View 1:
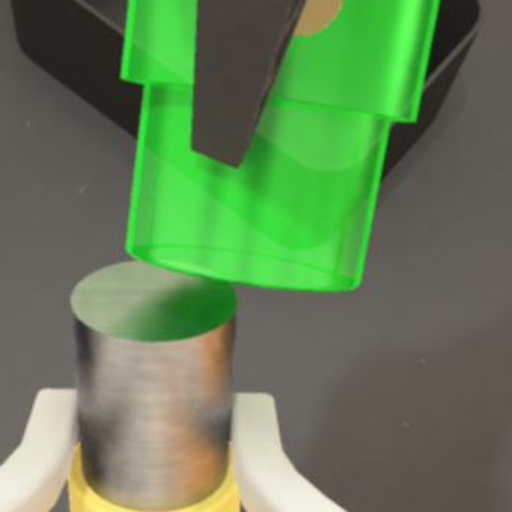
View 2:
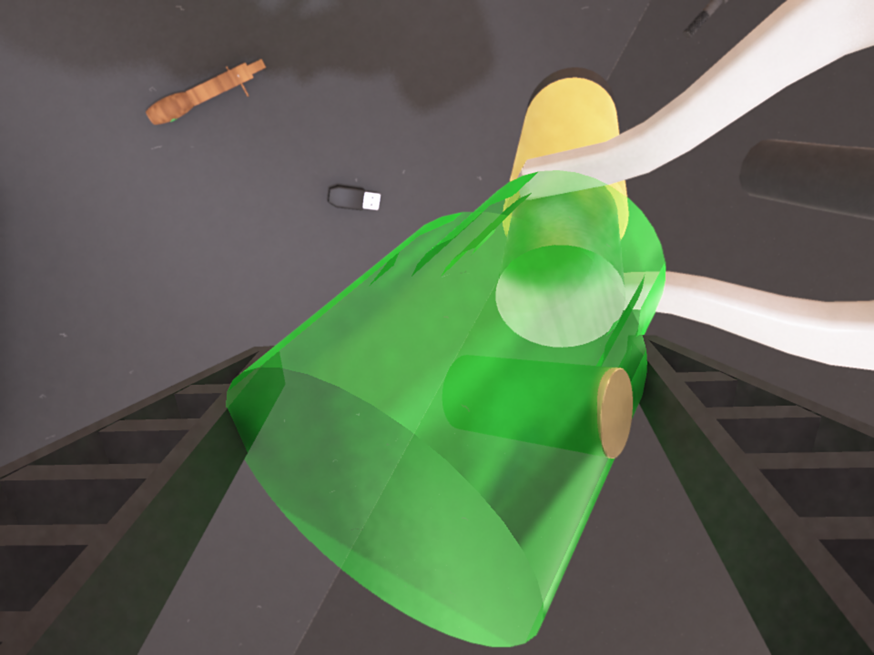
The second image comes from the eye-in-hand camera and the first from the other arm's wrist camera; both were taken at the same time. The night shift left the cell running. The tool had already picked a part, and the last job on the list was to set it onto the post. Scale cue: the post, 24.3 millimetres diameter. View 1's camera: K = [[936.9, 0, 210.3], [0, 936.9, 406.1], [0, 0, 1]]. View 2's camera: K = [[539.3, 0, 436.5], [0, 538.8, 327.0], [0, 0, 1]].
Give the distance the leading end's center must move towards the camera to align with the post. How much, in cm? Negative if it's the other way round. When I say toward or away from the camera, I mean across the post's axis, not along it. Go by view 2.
-1.29
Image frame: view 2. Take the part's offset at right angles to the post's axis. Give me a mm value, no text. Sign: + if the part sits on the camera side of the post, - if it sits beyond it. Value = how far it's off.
12.9
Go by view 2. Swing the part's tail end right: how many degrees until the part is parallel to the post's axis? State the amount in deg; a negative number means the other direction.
+19.9
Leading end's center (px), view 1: (242, 265)
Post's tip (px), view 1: (154, 298)
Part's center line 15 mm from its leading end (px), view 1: (259, 154)
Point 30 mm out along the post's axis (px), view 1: (153, 90)
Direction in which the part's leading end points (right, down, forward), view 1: [-0.14, 0.95, 0.29]
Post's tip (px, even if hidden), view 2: (558, 299)
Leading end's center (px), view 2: (563, 264)
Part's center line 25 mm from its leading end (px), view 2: (493, 353)
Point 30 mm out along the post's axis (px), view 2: (551, 418)
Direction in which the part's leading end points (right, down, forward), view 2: [0.53, -0.56, 0.64]
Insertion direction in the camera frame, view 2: [0.21, -0.63, 0.75]
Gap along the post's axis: 0.76 cm
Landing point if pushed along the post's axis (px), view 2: (564, 240)
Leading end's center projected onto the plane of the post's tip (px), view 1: (239, 313)
